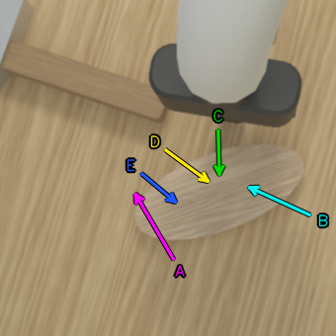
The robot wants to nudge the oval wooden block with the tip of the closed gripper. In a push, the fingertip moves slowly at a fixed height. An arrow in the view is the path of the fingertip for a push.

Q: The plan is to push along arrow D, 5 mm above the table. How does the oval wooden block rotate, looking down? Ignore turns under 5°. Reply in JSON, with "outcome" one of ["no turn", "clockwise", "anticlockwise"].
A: {"outcome": "no turn"}
